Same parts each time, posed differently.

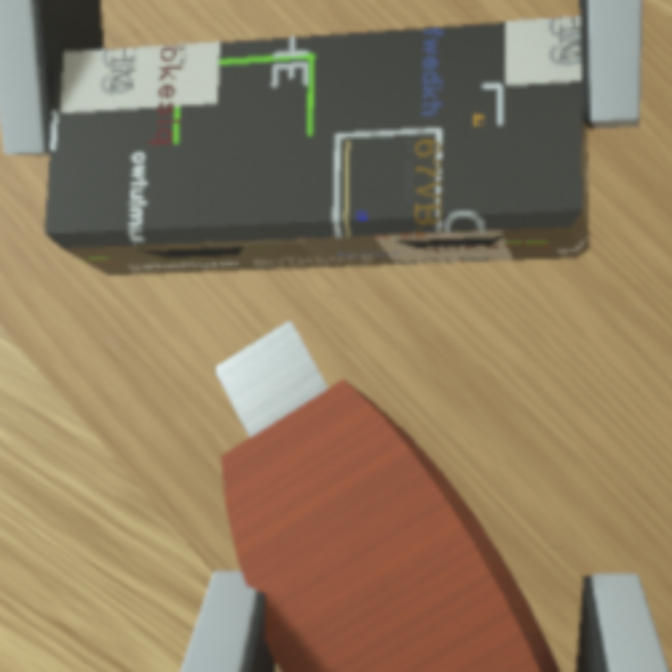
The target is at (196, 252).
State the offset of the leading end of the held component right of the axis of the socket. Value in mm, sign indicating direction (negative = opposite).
7.5
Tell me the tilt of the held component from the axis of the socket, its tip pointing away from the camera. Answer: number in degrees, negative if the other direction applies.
17
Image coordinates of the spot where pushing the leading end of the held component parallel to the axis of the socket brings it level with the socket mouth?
(259, 263)

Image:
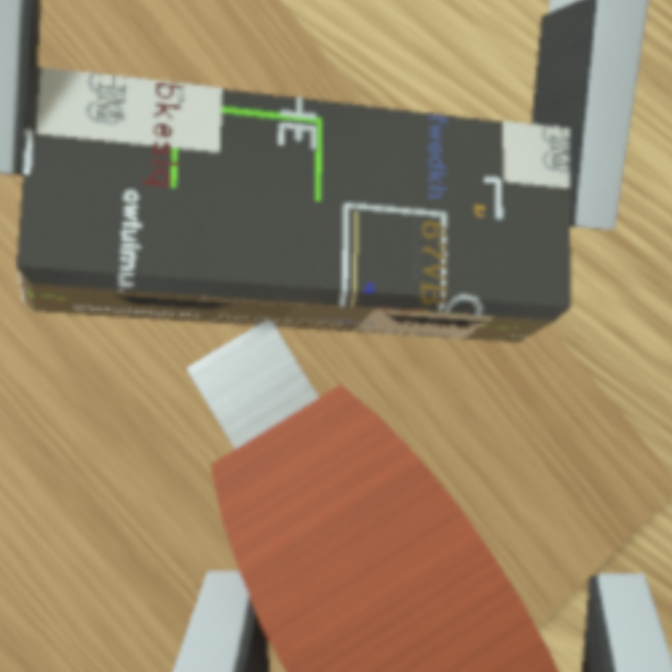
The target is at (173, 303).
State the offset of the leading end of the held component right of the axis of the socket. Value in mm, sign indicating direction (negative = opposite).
6.5
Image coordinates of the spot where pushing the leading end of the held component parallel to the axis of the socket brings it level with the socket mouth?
(231, 311)

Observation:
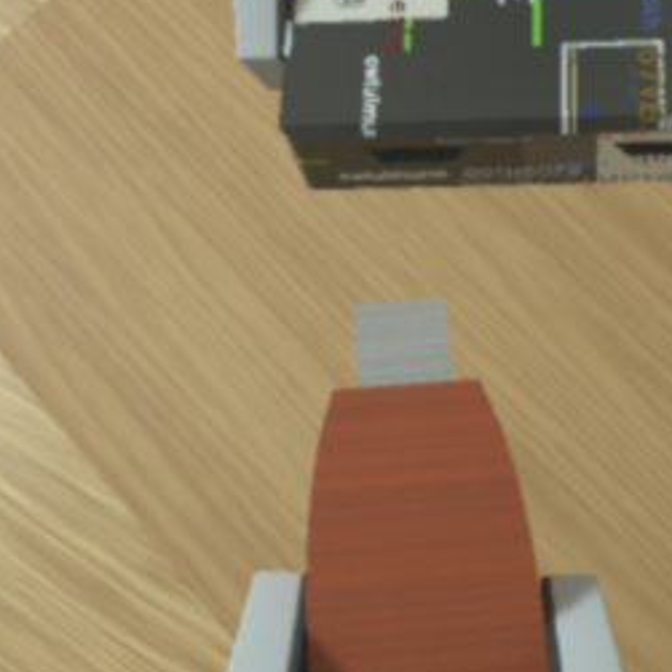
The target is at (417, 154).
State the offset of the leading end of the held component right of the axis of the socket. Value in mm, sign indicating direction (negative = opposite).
-1.6
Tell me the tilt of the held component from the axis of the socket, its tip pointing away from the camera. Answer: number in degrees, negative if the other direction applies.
-2
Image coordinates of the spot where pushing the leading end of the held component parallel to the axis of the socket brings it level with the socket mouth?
(405, 154)

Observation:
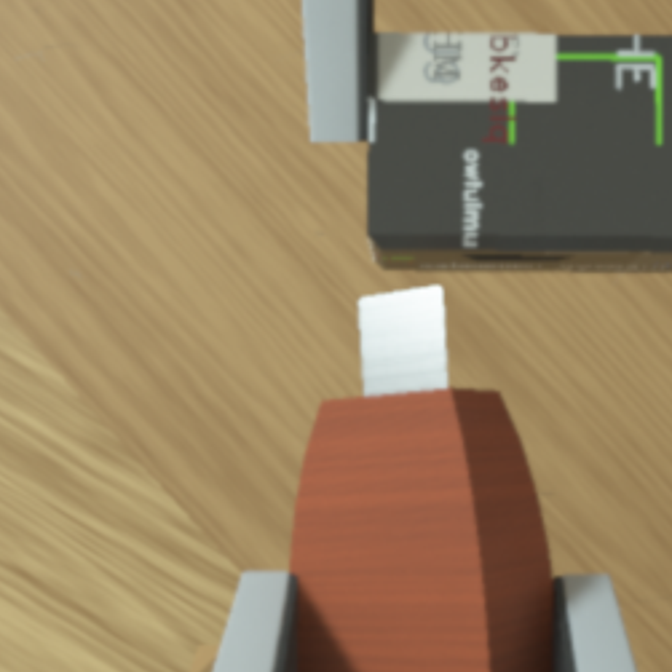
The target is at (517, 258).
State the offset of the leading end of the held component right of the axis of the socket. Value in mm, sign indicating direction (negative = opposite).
-12.7
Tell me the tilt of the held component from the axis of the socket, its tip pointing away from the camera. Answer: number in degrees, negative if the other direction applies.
0
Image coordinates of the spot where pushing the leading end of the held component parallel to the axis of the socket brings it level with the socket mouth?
(405, 260)
